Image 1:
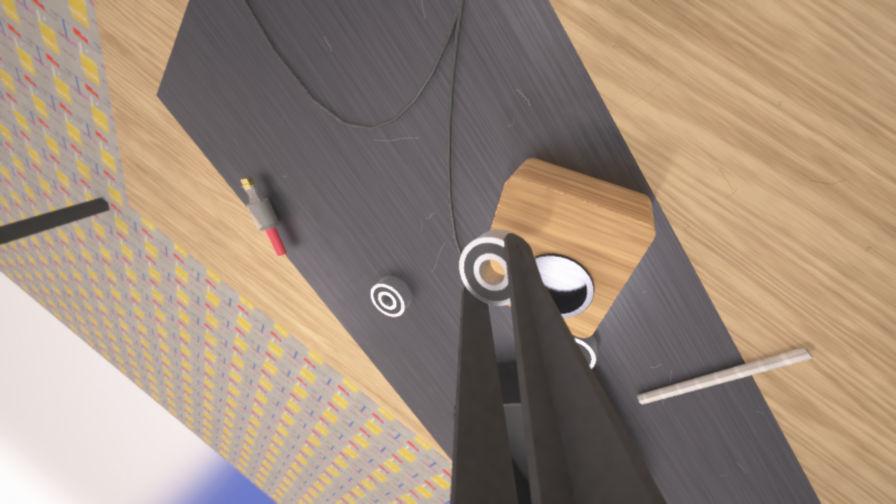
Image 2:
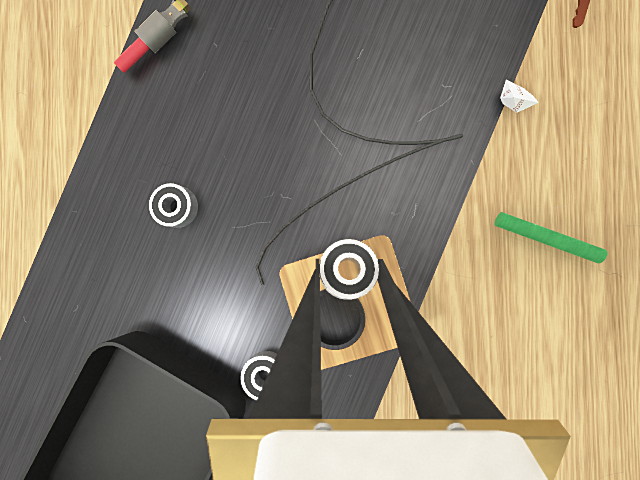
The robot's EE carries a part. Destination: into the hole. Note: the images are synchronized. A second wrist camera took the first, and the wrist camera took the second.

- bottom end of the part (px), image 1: [502, 262]
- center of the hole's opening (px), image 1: [553, 288]
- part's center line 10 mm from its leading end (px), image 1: [494, 269]
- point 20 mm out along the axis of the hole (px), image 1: [547, 309]
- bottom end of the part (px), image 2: [347, 271]
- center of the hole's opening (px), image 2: [334, 319]
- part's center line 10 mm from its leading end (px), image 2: [348, 269]
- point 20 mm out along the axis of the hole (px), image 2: [333, 325]
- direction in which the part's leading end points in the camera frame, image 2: [-0.01, 0.19, 0.98]
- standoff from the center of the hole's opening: 22.7 mm
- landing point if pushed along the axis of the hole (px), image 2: [347, 269]
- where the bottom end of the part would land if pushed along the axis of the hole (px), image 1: [514, 242]

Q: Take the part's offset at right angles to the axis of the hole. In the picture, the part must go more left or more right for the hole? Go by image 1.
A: More right

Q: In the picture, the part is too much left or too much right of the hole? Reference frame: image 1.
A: Too much left

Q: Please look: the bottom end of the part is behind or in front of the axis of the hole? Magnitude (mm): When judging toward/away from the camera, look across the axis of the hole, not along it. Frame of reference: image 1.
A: in front, 18.2 mm

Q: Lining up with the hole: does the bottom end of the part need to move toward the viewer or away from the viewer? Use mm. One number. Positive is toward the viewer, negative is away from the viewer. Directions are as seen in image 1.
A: -18.2

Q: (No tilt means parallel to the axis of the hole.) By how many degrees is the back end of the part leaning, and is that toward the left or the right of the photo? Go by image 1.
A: 7°, toward the left.

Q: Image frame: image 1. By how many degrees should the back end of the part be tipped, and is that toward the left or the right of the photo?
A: 7°, toward the right.

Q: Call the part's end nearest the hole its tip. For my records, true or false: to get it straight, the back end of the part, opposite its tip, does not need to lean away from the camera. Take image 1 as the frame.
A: False

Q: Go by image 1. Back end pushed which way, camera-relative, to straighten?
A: Away from the camera.

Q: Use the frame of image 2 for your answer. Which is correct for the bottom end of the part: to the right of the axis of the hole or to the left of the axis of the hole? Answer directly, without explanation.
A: right

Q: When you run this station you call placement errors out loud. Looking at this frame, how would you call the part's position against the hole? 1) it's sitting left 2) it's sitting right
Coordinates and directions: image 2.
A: 2

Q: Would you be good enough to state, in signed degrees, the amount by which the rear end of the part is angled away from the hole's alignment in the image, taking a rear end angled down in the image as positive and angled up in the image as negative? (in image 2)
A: -9°
